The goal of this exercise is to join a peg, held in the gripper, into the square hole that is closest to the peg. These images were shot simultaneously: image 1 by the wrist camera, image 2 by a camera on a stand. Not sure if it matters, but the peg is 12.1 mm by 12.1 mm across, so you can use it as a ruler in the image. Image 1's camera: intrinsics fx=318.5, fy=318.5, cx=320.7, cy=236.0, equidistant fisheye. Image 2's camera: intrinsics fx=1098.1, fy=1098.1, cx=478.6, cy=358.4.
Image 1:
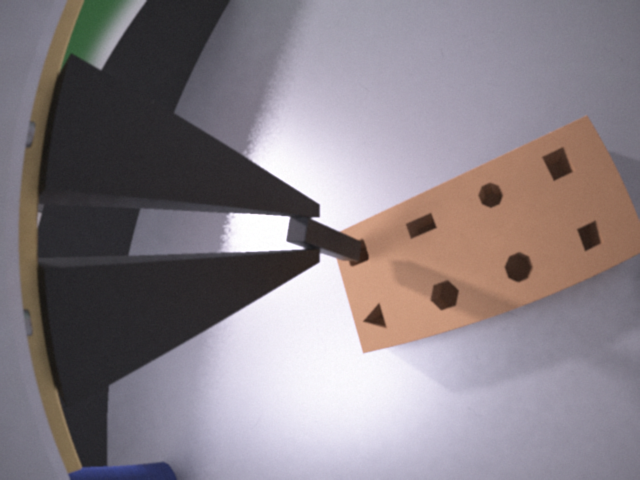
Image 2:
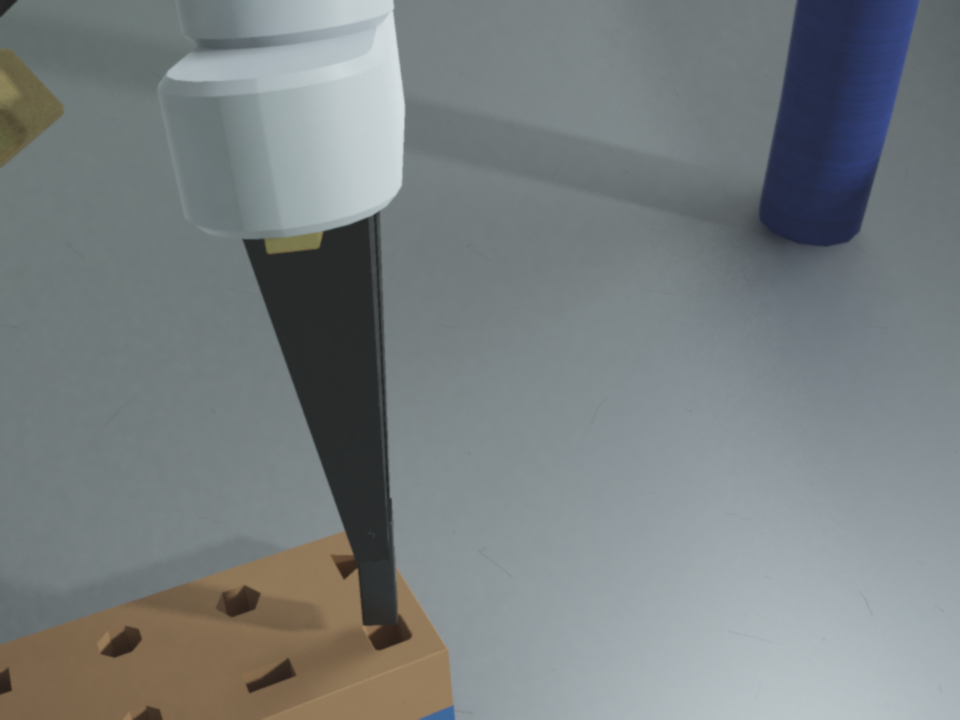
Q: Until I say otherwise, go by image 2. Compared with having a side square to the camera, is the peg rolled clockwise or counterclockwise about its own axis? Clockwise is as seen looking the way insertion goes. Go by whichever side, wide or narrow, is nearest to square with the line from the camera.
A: clockwise
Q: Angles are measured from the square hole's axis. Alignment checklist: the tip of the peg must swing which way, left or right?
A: right
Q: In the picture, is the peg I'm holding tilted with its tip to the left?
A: Yes
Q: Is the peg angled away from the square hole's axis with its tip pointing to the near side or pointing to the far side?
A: far side
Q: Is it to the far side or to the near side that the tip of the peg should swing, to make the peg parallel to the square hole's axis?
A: near side
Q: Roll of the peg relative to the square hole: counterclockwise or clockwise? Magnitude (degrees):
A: clockwise, 22°
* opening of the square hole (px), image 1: [357, 253]
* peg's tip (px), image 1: [351, 250]
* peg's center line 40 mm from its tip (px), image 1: [309, 234]
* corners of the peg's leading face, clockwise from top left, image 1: [344, 240], [361, 240], [359, 261], [341, 260]
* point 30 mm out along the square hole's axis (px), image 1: [331, 249]
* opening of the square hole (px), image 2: [387, 631]
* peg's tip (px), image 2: [380, 612]
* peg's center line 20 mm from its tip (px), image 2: [377, 573]
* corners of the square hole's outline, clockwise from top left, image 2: [362, 625], [398, 612], [413, 637], [376, 651]
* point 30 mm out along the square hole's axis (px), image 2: [379, 566]
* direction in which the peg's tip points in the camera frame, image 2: [-0.01, 0.79, 0.61]
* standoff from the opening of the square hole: 10.0 mm
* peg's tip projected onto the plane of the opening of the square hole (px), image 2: [383, 633]
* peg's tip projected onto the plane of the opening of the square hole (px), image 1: [359, 252]
